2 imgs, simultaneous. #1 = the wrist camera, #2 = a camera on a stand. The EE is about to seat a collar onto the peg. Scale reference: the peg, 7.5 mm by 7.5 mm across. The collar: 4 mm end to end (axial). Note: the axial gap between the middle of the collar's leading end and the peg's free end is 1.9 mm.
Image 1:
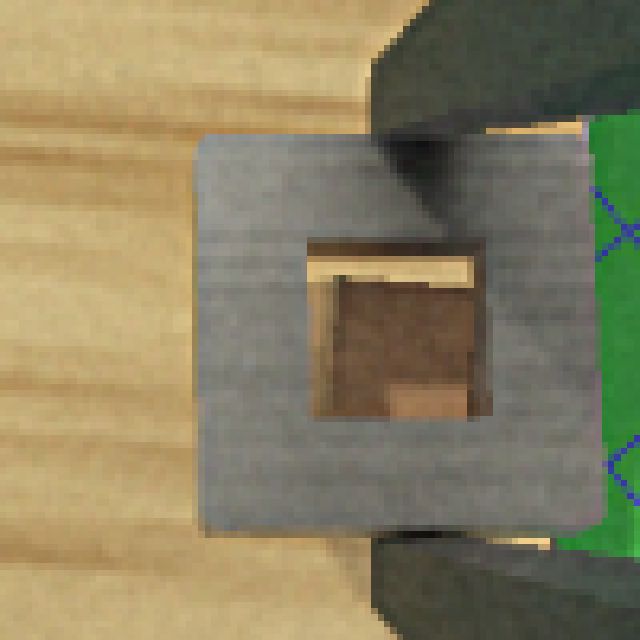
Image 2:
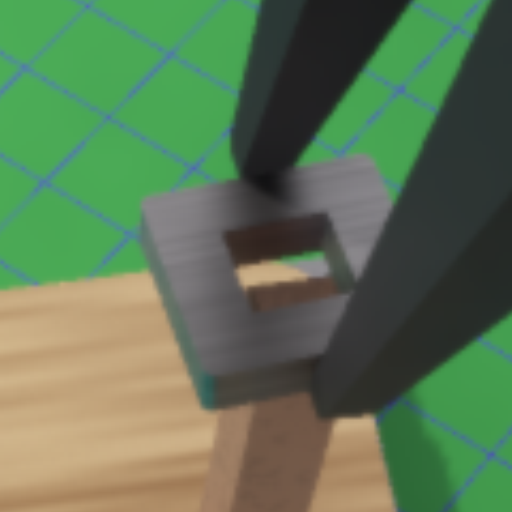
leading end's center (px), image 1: (386, 344)
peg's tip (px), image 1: (407, 355)
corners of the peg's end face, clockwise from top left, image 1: (349, 286), (476, 297), (466, 424), (338, 414)
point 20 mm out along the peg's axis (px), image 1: (476, 359)
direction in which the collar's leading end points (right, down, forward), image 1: [-0.05, 0.19, 0.98]
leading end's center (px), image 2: (285, 300)
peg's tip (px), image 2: (300, 316)
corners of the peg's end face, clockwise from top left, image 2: (253, 287), (331, 277), (348, 346), (269, 356)
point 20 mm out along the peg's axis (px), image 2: (338, 164)
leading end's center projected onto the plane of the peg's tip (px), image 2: (282, 314)
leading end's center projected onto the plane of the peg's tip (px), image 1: (381, 344)
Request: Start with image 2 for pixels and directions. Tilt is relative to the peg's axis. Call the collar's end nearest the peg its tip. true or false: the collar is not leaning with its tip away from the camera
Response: true
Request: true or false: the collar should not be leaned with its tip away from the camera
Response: false
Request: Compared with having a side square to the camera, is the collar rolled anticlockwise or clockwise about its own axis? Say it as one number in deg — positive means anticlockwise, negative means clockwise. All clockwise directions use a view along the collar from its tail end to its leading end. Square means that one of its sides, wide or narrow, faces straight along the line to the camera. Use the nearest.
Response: +22
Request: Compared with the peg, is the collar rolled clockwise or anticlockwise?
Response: anticlockwise
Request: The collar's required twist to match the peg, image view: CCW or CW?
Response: CW
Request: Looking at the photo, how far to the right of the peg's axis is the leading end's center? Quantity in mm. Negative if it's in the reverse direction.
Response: -1.5
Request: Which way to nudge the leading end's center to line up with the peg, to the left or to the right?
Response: right
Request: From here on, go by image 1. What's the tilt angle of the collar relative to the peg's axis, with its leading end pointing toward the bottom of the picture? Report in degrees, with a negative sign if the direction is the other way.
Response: +10
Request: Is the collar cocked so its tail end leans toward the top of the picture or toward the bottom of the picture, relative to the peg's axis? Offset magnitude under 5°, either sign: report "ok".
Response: up
